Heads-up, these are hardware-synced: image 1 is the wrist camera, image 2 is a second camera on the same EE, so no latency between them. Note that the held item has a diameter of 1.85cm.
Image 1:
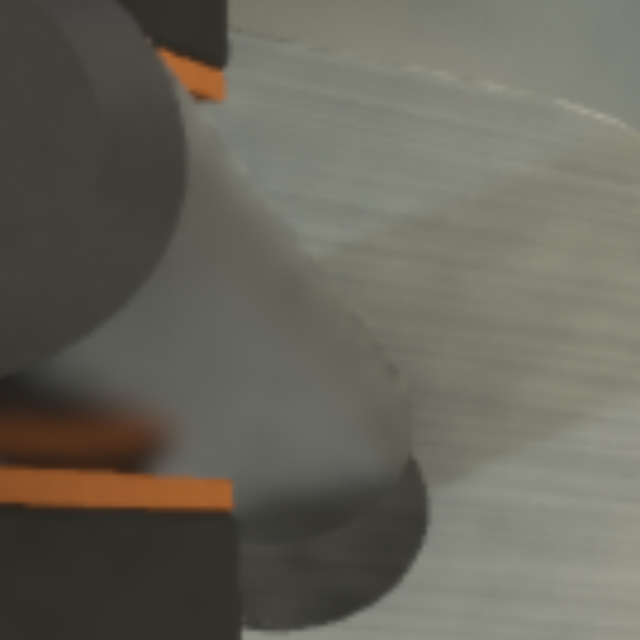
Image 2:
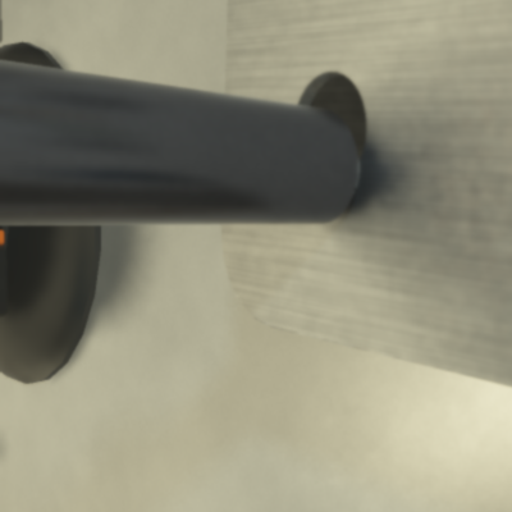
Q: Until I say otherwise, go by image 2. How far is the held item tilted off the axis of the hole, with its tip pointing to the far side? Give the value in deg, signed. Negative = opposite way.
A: 1
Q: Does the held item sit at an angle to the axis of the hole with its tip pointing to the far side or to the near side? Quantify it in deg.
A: 1 degree to the far side
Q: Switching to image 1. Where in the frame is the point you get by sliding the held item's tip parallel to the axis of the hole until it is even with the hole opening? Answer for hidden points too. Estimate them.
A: (266, 423)
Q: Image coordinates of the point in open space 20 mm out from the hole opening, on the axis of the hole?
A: (226, 490)
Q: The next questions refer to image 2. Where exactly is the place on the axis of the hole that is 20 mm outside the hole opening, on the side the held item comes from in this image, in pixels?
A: (207, 110)
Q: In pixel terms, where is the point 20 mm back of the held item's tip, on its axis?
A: (210, 158)
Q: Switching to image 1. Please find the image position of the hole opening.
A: (276, 506)
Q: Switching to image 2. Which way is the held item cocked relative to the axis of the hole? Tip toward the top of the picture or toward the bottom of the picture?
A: up
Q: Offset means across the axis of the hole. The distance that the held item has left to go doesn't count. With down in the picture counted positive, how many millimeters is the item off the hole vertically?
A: 6.0 mm
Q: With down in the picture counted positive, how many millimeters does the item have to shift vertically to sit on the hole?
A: -6.0 mm
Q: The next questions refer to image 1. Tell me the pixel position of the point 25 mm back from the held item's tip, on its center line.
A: (188, 369)
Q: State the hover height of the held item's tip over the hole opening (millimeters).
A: 0.4
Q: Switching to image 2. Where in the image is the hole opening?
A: (328, 129)
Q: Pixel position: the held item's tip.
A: (329, 167)
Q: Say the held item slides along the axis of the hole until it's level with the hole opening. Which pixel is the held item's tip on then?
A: (331, 167)
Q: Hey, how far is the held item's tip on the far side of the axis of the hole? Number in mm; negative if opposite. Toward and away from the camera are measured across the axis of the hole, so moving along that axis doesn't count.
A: -1.6
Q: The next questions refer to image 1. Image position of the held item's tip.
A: (265, 422)
